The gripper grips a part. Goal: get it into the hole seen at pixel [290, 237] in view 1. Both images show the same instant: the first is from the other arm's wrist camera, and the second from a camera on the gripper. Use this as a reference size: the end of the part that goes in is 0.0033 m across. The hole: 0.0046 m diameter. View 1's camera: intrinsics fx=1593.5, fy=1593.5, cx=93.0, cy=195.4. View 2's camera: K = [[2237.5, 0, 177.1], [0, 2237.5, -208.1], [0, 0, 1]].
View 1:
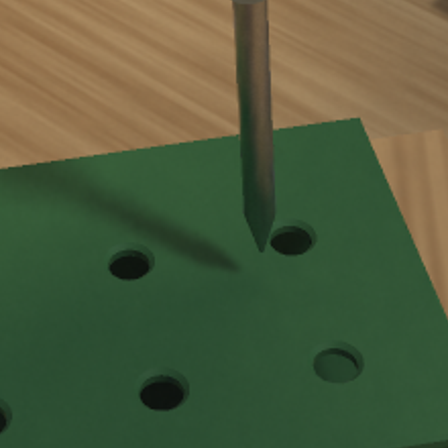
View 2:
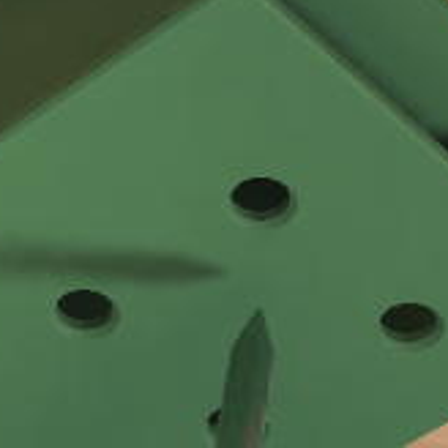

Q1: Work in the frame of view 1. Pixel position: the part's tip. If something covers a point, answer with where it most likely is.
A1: (261, 251)
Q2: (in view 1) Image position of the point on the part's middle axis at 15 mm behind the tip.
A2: (256, 130)
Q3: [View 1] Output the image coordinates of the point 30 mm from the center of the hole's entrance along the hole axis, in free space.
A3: (305, 19)
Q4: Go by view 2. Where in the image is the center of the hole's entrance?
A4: (260, 204)
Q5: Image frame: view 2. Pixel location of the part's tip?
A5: (259, 310)
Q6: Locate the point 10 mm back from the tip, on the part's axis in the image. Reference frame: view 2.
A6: (244, 404)
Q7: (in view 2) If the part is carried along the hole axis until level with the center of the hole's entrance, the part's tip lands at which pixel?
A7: (257, 270)
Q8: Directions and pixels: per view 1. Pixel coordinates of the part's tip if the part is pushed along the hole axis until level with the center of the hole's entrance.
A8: (260, 277)
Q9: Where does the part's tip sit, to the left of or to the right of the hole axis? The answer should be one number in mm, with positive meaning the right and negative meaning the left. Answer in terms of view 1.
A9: -3.0
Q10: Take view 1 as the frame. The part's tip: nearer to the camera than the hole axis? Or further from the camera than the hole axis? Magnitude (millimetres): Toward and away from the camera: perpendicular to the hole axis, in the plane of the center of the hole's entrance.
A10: 6.3 mm nearer
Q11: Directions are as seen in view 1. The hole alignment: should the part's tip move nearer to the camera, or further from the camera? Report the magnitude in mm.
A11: 6.3 mm further
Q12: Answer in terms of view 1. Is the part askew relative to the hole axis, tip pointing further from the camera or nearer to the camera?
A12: nearer
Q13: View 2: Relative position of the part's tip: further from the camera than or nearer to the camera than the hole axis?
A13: further
